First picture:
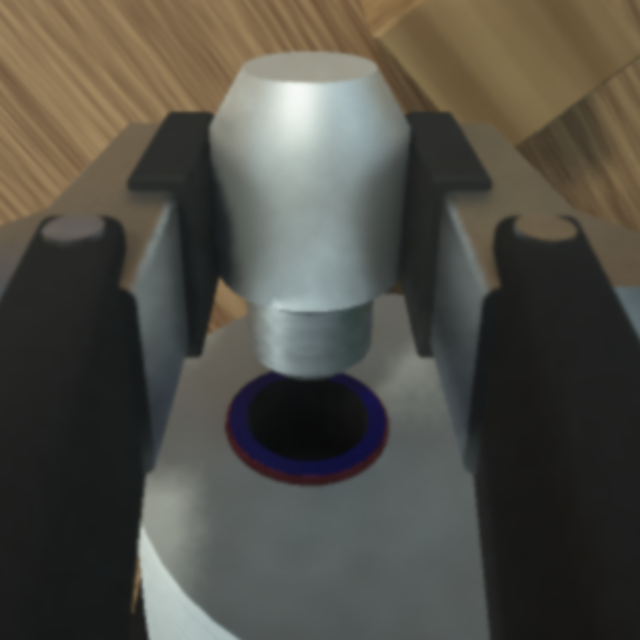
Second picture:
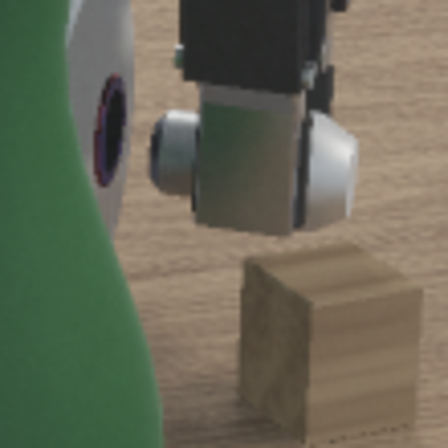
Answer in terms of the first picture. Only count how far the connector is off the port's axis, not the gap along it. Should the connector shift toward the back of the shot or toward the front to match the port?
Toward the front

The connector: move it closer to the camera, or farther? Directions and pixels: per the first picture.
Closer

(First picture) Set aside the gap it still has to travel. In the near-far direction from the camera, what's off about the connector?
It's too far from the camera.

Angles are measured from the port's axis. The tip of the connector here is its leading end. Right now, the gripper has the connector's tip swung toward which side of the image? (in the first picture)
Right

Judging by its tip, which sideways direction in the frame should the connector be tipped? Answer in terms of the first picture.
Left
